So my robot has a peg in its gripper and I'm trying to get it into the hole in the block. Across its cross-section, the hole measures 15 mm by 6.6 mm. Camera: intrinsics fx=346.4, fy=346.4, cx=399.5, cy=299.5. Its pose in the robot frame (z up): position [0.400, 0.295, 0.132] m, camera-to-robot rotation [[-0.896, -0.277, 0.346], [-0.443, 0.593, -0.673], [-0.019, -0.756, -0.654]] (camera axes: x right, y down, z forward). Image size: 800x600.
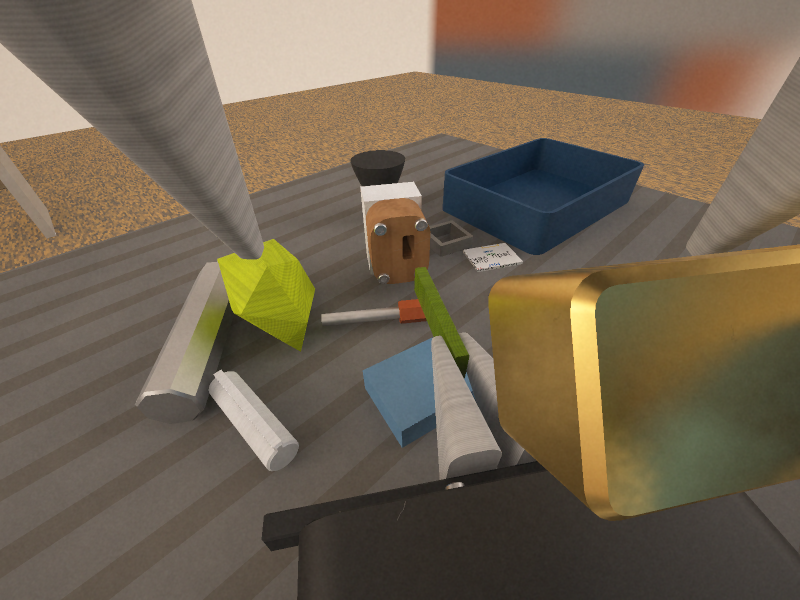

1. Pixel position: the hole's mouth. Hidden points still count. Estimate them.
(408, 247)

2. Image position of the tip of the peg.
(420, 279)

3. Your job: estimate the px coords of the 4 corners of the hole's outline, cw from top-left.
(402, 236), (414, 234), (414, 258), (402, 259)

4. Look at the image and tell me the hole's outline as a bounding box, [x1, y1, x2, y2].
[402, 234, 414, 259]

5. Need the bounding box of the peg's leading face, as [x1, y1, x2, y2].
[414, 266, 426, 291]

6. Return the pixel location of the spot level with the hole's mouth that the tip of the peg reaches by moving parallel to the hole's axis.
(408, 248)

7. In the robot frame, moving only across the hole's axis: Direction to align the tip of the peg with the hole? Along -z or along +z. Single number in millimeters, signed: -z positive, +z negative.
-0.3

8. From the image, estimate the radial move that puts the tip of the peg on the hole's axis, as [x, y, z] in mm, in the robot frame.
[-0.2, -0.1, 0.3]

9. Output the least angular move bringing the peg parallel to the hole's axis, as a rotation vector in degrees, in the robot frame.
[0, 0, -2]

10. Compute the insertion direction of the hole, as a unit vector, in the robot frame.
[0.60, -0.80, 0.00]
